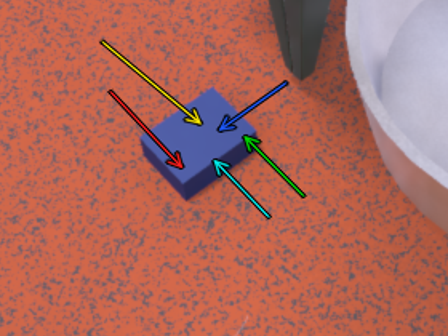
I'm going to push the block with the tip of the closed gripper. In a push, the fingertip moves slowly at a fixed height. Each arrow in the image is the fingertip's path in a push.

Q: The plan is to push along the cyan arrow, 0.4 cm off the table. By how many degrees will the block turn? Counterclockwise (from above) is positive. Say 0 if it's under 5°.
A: 0
